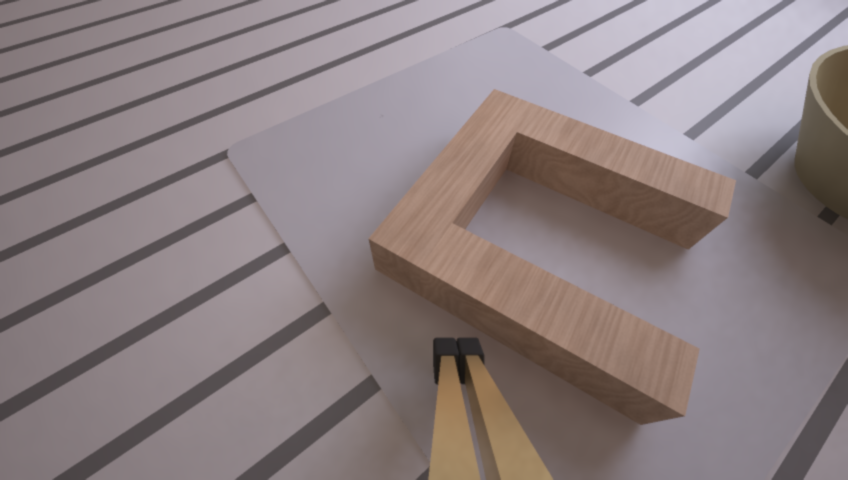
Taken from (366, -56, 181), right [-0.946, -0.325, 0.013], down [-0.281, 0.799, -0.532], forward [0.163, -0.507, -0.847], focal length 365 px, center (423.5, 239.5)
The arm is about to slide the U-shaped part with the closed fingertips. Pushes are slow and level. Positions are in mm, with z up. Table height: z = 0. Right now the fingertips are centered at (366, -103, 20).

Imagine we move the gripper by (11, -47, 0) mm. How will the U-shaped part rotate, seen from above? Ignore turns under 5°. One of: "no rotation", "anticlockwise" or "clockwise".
clockwise
